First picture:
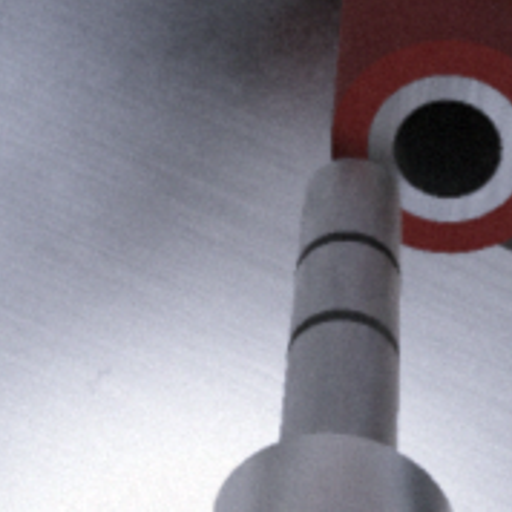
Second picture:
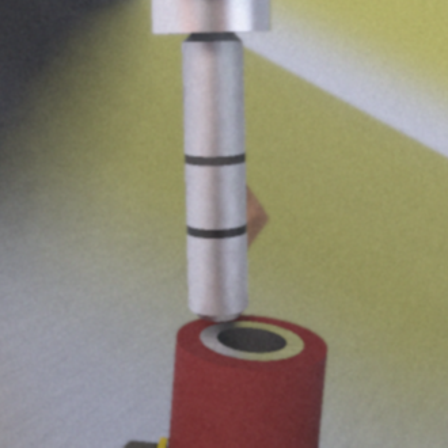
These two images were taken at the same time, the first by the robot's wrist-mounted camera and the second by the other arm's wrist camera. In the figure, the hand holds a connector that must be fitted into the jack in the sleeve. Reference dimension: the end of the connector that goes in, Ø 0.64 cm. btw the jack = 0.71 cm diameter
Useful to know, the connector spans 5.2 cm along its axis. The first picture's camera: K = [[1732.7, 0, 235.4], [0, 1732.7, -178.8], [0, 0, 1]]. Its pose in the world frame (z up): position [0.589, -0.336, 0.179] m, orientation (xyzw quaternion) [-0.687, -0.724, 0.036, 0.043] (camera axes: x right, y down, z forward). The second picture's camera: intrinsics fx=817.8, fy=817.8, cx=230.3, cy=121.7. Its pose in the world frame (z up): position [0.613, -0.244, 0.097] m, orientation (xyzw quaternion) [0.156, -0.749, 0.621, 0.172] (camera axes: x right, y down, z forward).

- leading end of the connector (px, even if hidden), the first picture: [353, 192]
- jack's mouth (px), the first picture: [447, 149]
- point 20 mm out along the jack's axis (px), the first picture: [457, 317]
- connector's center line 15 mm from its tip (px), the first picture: [344, 338]
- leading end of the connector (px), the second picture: [218, 314]
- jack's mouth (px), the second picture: [251, 340]
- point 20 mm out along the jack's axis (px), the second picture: [268, 142]
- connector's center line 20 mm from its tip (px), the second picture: [214, 128]
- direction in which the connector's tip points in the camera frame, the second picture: [0.02, 1.00, 0.10]
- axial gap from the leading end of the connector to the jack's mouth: 0.4 mm
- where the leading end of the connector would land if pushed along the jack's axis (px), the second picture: [218, 317]
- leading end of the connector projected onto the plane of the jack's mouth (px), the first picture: [353, 189]
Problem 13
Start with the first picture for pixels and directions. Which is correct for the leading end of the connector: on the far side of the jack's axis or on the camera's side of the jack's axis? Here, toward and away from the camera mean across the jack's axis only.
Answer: far side
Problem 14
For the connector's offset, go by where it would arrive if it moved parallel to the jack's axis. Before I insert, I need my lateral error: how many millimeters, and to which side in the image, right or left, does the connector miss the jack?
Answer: 6.1 mm, left
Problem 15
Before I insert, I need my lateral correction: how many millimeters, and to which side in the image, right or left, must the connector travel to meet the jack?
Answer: 6.1 mm, right
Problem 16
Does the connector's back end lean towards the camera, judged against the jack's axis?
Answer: no
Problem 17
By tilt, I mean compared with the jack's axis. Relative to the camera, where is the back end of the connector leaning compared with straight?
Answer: Away from the camera
